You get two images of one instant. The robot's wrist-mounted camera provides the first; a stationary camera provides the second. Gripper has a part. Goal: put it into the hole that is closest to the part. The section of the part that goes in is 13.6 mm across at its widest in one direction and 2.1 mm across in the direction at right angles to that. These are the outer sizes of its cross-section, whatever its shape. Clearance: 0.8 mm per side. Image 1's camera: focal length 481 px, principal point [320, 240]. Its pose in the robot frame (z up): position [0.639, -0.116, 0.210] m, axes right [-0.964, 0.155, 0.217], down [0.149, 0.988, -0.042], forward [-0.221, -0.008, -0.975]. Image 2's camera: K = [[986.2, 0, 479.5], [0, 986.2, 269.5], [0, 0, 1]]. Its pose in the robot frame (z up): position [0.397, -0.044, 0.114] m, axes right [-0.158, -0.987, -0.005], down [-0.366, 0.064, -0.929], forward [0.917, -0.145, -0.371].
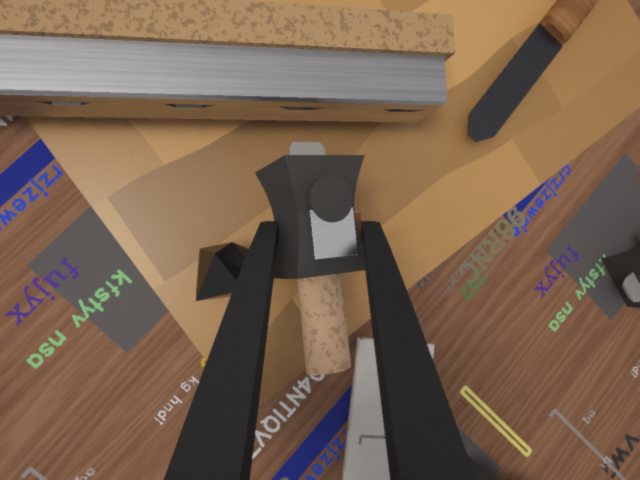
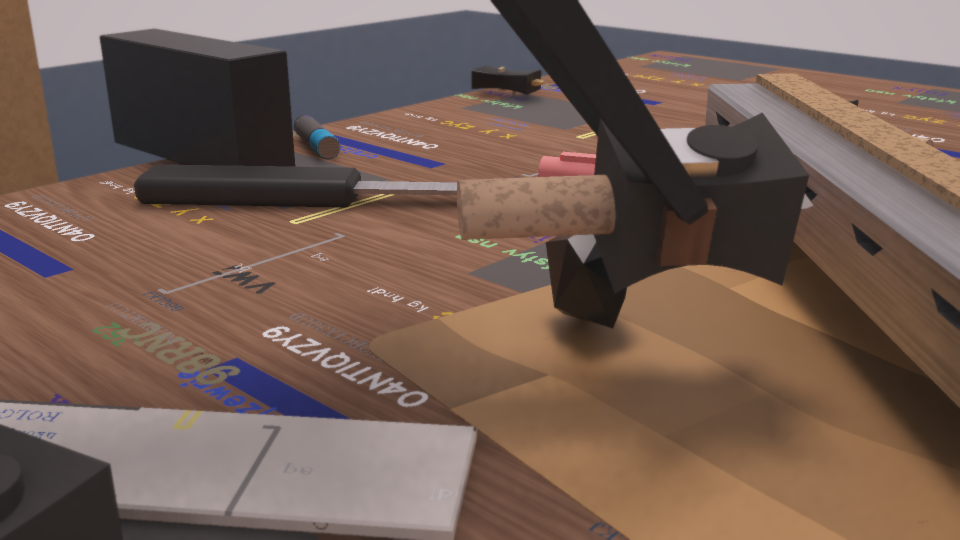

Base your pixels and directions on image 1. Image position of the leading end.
[305, 142]
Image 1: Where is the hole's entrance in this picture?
[300, 108]
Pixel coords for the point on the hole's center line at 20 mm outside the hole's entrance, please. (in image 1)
[303, 161]
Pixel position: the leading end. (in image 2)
[804, 196]
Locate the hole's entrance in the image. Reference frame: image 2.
[865, 242]
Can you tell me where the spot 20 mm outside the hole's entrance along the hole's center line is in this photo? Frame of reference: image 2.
[781, 244]
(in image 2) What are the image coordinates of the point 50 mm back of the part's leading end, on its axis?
[591, 204]
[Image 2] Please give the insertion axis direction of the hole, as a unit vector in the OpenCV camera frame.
[1.00, -0.02, 0.04]
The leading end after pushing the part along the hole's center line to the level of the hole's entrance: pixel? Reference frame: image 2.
[870, 195]
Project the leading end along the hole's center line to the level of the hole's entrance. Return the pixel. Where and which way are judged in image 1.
[303, 98]
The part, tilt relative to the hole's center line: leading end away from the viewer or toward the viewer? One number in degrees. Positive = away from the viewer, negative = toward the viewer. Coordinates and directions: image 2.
3.1
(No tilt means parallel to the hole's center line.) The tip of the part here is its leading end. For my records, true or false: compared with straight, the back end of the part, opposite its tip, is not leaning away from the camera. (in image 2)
True
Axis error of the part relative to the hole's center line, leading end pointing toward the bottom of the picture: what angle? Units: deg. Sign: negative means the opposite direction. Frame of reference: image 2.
-1.1
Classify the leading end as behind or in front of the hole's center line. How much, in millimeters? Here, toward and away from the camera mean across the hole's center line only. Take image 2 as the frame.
In front, 2.6 mm
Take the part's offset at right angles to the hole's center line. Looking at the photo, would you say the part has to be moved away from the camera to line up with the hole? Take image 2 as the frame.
Yes
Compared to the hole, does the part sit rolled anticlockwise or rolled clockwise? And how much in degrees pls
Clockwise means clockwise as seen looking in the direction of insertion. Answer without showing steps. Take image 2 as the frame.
Clockwise, 13.7°
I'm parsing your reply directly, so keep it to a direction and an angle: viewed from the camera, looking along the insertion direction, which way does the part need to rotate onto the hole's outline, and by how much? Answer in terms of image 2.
counterclockwise 13.7°
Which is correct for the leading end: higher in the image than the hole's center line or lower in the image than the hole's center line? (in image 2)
Higher
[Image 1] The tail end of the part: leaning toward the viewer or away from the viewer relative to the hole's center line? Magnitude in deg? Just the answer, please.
Away, 0.7°
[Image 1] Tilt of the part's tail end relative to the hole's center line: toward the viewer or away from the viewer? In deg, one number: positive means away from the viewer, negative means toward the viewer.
0.7
